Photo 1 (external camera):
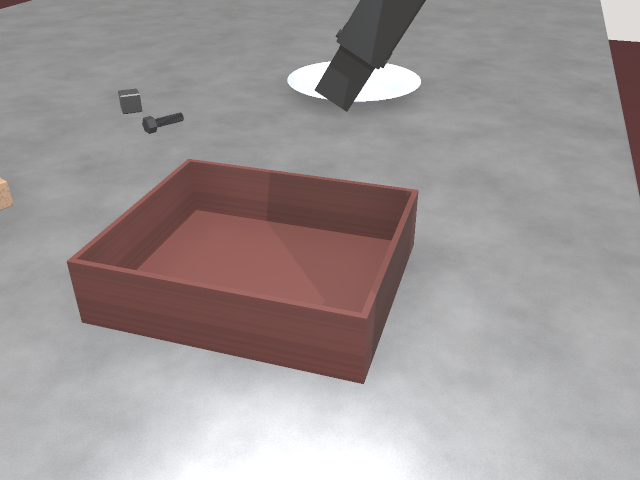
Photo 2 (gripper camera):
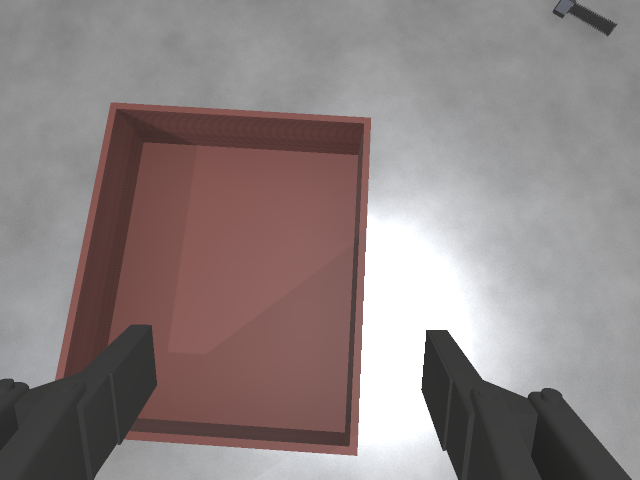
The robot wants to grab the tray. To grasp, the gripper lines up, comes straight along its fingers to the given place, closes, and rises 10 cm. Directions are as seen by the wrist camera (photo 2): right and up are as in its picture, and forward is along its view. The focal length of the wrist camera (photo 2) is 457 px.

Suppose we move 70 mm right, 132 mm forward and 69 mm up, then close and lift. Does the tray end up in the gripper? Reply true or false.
true

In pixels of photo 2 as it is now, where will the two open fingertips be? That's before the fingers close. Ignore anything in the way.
[345, 189] and [487, 192]

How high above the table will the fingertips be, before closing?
25 mm
